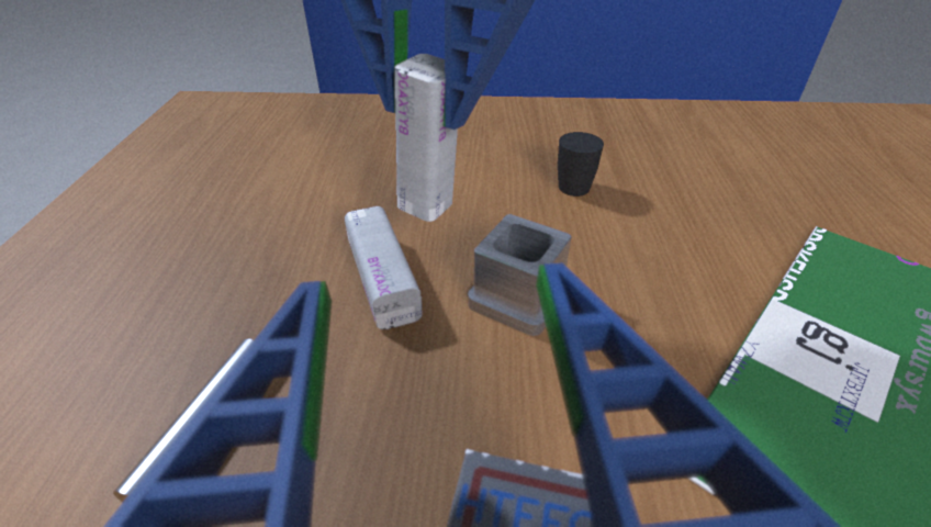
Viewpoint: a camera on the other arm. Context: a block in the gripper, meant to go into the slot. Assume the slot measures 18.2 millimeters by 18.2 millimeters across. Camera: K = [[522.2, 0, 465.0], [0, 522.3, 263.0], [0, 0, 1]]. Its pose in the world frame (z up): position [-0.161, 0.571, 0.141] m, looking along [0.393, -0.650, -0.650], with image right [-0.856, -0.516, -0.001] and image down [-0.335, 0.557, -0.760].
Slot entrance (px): (523, 242)
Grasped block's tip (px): (425, 204)
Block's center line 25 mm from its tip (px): (426, 147)
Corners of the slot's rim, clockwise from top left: (512, 221), (557, 236), (536, 265), (488, 247)
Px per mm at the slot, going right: 2.8
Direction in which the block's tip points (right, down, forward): [-0.08, 0.72, 0.69]
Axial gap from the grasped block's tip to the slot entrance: 0.9 mm
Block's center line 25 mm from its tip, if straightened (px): (421, 145)
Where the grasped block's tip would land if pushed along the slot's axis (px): (425, 206)
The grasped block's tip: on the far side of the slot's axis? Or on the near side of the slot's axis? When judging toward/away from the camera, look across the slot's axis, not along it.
Far side
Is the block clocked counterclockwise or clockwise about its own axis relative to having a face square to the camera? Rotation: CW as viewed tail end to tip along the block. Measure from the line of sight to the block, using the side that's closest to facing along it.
Clockwise
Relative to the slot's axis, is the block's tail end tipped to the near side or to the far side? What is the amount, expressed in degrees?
3° to the near side
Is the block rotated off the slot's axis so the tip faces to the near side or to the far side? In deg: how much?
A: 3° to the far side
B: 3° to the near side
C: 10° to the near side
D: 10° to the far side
A
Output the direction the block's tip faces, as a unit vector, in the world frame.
[0.09, 0.00, -1.00]
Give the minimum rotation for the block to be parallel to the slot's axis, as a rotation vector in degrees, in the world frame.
[0, 5, 0]
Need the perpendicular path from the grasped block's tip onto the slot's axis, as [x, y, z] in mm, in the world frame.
[-42.4, 0.5, 0.0]
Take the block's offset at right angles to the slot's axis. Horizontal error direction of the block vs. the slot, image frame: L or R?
L
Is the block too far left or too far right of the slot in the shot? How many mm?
Left, 36.3 mm
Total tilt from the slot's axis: 5°
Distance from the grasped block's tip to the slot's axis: 42.4 mm
